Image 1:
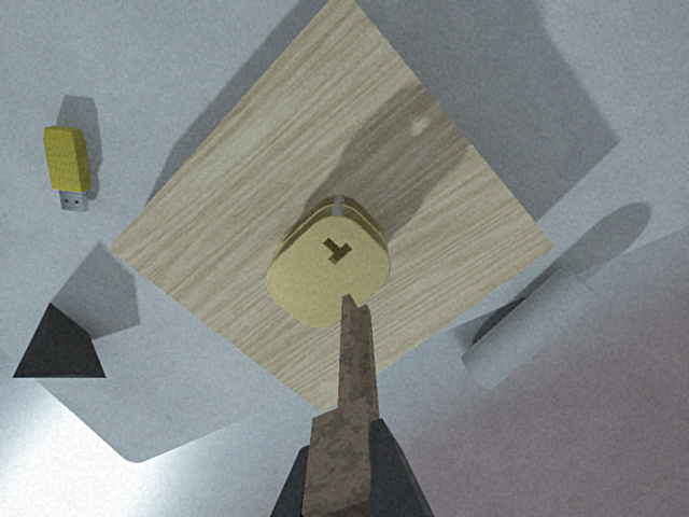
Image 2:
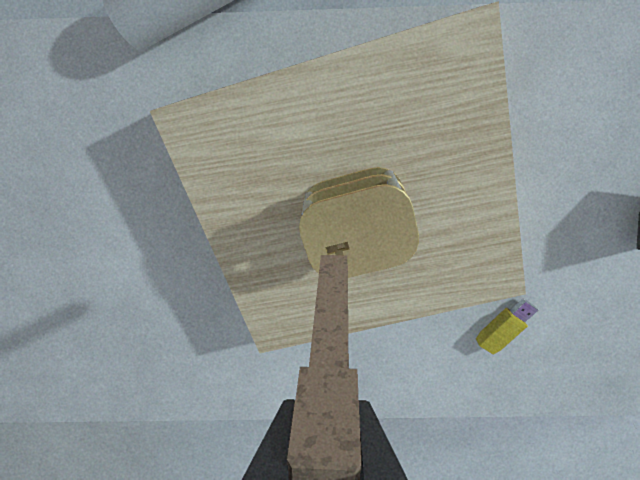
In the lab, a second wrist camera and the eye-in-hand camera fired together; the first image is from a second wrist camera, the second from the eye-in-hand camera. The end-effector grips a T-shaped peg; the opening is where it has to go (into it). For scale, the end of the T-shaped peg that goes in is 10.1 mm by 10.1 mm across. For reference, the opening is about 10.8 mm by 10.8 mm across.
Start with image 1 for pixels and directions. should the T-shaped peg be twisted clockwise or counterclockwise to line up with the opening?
counterclockwise
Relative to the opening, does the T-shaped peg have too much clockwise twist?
Yes.
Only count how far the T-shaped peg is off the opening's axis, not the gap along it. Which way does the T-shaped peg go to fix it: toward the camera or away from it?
Toward the camera, 8 mm.
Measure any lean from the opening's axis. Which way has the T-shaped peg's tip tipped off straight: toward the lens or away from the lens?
Away from the lens, by 3°.
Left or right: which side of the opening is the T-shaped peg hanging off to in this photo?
right
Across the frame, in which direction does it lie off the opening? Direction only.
right
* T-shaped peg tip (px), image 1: (352, 305)
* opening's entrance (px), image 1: (334, 248)
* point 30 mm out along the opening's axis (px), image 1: (331, 283)
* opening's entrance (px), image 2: (339, 254)
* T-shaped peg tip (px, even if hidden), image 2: (334, 265)
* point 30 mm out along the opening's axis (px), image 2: (340, 289)
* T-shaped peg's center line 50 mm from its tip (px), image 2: (329, 360)
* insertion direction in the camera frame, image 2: [0.01, -0.42, 0.91]
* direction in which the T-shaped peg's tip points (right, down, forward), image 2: [0.04, -0.46, 0.89]
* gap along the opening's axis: 31 mm
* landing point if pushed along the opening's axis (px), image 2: (333, 232)
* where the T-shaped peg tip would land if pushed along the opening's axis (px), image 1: (352, 267)
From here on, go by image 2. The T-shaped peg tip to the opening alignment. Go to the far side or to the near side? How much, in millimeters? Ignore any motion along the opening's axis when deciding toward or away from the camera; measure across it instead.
far side, 11 mm
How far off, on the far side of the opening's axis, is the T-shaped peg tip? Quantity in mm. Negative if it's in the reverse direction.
-11
